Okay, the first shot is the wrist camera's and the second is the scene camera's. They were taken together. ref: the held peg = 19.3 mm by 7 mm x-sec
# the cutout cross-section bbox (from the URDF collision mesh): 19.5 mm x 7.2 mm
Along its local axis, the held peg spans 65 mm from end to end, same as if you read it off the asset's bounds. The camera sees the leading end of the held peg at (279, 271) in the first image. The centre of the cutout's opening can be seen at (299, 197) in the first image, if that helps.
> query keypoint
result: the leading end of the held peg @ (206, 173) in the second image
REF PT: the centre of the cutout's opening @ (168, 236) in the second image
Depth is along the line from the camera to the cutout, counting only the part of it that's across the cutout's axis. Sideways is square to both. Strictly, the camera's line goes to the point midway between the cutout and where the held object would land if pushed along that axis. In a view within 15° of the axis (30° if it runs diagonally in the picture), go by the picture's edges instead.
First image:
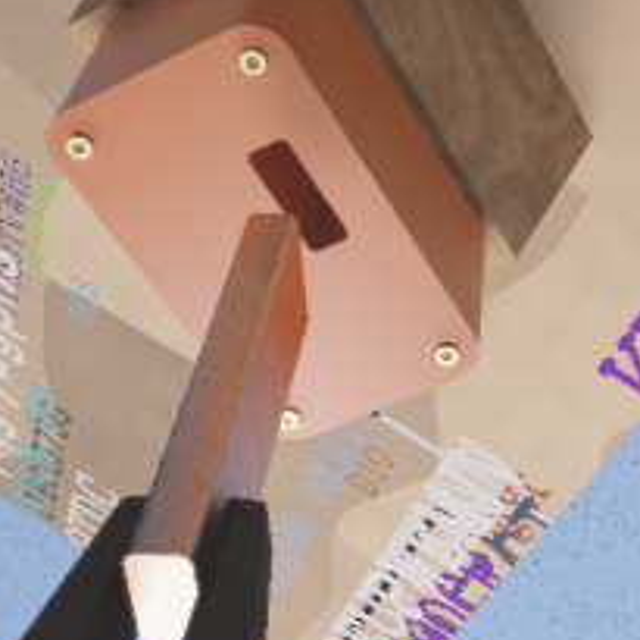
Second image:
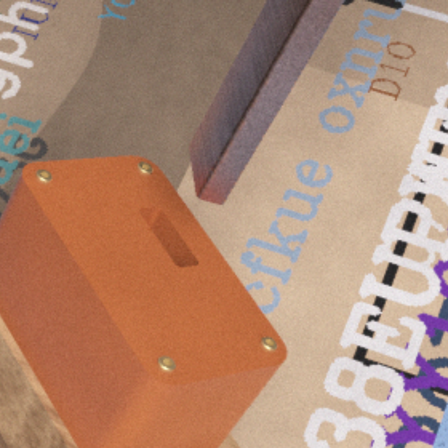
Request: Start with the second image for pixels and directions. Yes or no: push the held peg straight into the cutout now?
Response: No. Twist the held peg 27° counterclockwise, as seen from its back end. Then guide it straight in.
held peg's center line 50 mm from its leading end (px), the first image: (201, 519)
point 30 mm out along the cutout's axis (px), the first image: (268, 310)
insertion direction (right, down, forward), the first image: [0.01, -0.60, 0.80]
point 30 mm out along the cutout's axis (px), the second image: (225, 141)
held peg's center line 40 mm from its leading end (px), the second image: (287, 30)
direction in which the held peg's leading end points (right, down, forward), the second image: [-0.35, 0.61, 0.71]
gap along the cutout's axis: 20 mm
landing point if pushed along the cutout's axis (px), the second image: (168, 236)
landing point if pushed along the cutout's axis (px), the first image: (299, 197)

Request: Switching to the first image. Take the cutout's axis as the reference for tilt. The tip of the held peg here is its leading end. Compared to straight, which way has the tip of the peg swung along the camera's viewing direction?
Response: Toward the camera

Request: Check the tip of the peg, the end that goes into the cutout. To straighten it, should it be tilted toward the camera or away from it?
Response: Away from it
